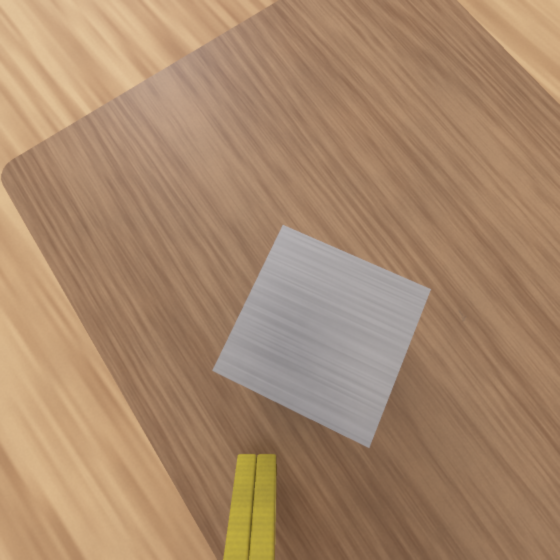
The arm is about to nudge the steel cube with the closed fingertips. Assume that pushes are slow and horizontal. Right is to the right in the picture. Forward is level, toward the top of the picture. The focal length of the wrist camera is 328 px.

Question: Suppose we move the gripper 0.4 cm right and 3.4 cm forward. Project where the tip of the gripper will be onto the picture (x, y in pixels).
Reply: [271, 351]

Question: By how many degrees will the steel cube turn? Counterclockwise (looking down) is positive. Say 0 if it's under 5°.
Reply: -14

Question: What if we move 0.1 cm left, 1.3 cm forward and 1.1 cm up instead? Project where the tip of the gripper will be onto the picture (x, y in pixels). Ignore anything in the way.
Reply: [252, 428]
